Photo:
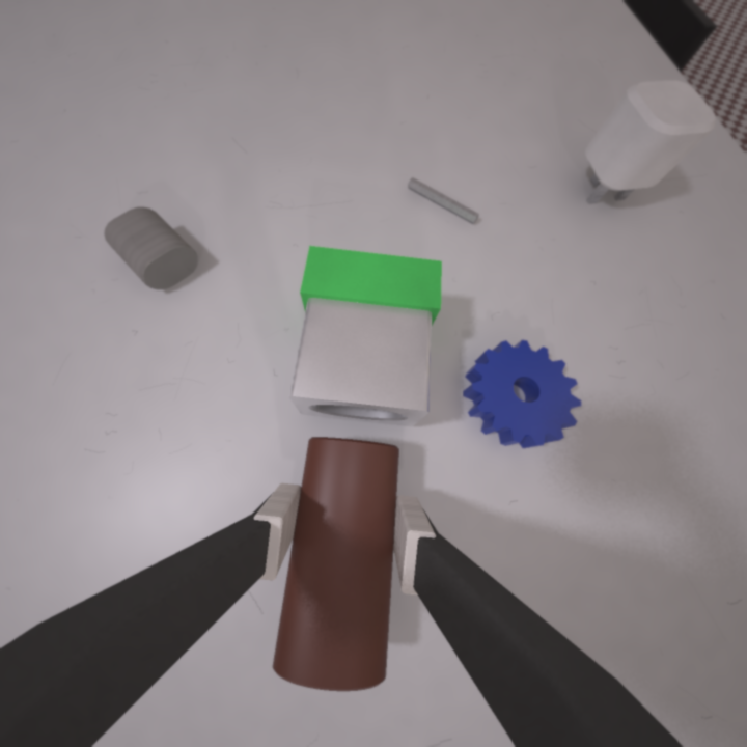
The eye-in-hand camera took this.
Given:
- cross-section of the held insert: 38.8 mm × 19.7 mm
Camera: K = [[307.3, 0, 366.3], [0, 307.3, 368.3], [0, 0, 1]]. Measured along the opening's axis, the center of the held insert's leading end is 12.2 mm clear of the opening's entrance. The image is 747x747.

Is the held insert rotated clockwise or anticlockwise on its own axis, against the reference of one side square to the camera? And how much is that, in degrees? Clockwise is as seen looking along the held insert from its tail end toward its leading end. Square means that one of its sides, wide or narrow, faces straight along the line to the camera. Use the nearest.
0 deg

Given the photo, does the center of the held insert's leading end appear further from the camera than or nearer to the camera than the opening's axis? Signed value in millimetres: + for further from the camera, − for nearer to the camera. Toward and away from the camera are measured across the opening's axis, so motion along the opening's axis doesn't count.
1.0

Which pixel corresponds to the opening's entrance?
(358, 413)

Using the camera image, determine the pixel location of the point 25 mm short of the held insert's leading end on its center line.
(347, 505)

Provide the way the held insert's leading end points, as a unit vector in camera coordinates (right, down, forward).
[0.10, -0.93, 0.34]

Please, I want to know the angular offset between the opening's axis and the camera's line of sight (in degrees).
78 deg

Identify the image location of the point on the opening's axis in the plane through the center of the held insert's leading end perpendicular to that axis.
(354, 441)

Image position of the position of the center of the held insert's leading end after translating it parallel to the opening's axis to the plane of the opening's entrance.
(357, 413)
